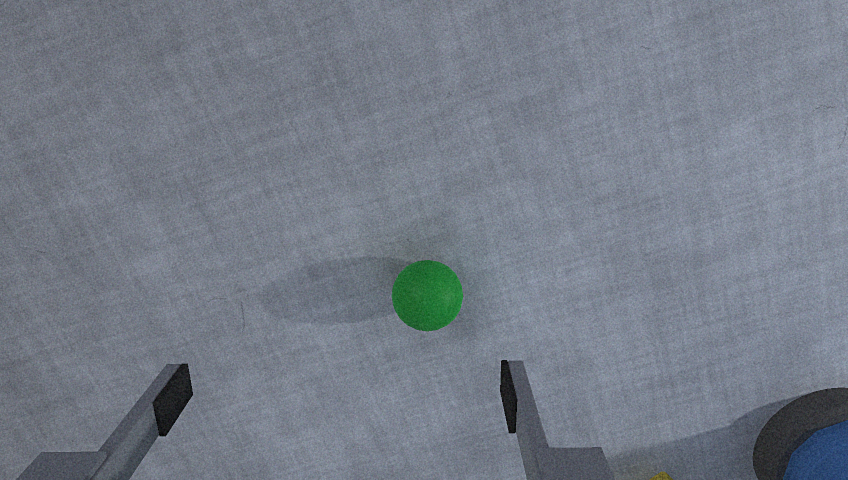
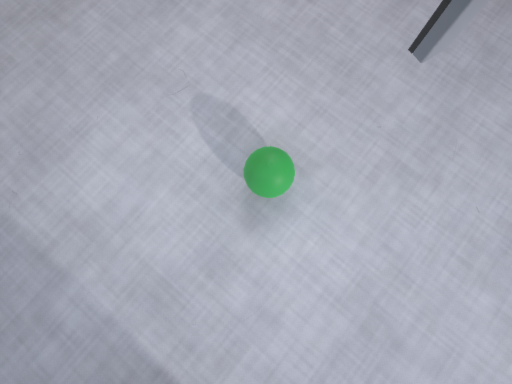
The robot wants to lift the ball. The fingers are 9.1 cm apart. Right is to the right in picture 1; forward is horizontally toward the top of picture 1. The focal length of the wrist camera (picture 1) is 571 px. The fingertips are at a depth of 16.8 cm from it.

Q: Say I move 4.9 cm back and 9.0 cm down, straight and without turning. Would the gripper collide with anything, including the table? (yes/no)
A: no

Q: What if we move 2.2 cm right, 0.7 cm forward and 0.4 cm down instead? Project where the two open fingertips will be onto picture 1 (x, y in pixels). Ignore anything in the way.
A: [267, 350] and [574, 347]

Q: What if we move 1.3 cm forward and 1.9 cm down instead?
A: [209, 310] and [494, 307]

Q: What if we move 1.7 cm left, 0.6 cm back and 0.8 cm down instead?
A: [147, 380] and [440, 378]

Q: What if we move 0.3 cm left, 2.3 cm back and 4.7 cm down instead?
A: [239, 360] and [475, 358]

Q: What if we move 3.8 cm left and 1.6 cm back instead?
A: [74, 423] and [373, 421]

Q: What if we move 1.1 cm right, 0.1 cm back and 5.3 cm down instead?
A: [274, 303] and [512, 300]

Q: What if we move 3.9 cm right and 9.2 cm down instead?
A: [357, 262] and [561, 260]

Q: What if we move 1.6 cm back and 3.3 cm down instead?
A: [232, 364] and [487, 362]
